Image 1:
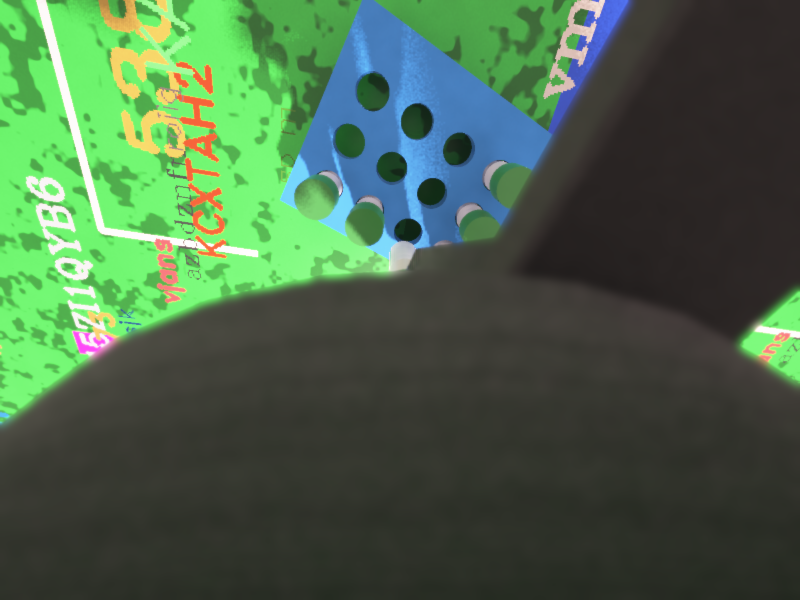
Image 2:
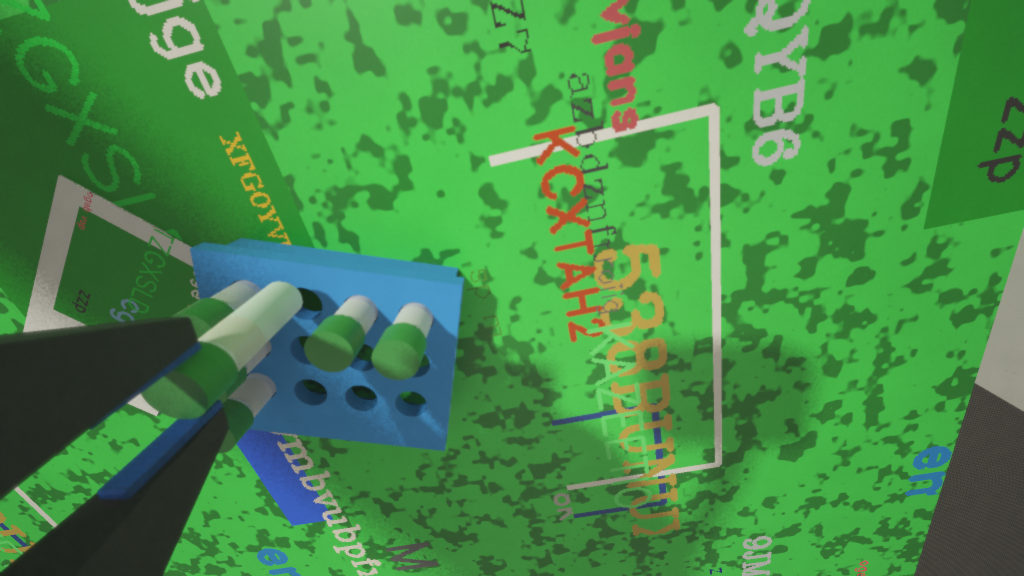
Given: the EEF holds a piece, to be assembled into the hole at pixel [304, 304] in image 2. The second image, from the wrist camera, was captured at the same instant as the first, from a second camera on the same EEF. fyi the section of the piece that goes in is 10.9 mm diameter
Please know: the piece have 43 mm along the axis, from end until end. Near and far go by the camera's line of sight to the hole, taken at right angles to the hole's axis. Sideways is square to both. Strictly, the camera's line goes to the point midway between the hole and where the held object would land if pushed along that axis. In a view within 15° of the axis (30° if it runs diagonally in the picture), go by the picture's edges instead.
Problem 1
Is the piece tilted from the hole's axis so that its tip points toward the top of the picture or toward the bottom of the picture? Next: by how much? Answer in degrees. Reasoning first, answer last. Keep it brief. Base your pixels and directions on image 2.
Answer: Tip at [285, 296]
30 mm back along its center line: [217, 356]
If it were straight, that would be at [216, 352]
The difference has a component of 3.9 px toward the bottom of the picture
At about 4.72 px/mm, that's 3.9 / 4.72 = 0.8 mm
Its back end leans asin(0.8 / 30) = 2° that way, so its tip points toward the top of the picture
Answer: up, 2 degrees
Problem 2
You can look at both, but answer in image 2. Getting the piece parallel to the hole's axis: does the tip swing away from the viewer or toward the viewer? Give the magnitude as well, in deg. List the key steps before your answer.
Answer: If it were straight, the piece would be seen about 39° from end-on
It's seen about 40° from end-on
Its back end leans 40 - 39 = 1° away from the viewer, so its tip points toward the viewer
Answer: away, 1 degree
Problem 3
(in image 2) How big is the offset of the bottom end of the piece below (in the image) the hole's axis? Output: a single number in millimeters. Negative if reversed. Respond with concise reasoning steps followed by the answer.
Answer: Tip at [285, 296], hole at [304, 304]
Gap along the axis ≈ 8.0 mm
Pushed straight in, it lands at [298, 285]
Its miss has a component of 17.5 px toward the top of the picture
Scale that way ≈ 3.31 px/mm
Offset = 17.5 / 3.31 = 5.3 mm
Answer: -5.3
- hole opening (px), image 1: [408, 232]
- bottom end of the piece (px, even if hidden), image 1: [403, 253]
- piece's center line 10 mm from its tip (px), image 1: [404, 262]
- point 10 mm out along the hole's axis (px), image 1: [408, 240]
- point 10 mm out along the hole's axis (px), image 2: [288, 318]
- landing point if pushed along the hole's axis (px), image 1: [403, 246]
